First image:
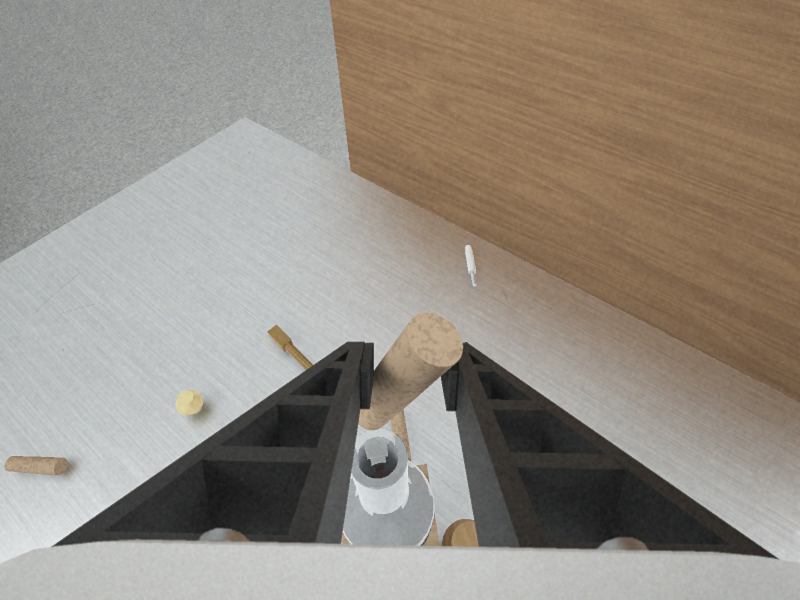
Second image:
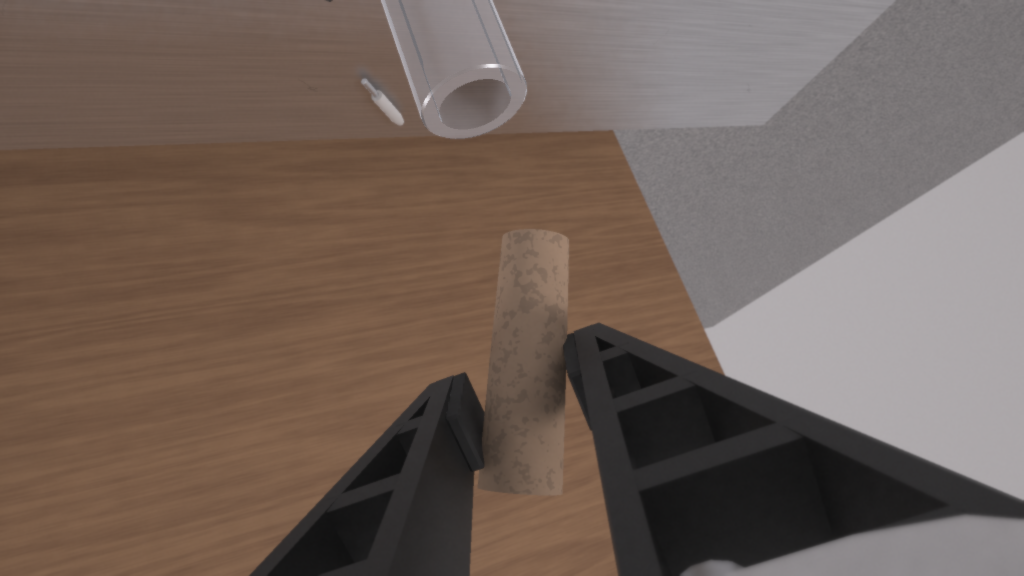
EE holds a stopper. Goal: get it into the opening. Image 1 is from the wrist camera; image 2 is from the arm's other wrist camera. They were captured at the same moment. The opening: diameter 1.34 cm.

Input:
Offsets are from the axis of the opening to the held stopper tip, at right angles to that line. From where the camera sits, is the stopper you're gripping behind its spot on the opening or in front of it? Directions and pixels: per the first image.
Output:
Behind
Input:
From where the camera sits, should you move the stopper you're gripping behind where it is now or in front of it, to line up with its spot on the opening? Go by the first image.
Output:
In front
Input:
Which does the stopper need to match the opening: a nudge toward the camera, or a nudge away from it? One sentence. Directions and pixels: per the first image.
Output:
It needs a nudge toward the camera.
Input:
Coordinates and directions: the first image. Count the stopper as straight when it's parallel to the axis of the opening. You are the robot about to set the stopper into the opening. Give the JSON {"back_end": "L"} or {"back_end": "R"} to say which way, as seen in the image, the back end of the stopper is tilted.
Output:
{"back_end": "R"}
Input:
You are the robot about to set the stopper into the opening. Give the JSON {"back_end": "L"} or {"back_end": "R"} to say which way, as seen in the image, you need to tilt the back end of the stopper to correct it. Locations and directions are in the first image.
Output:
{"back_end": "L"}
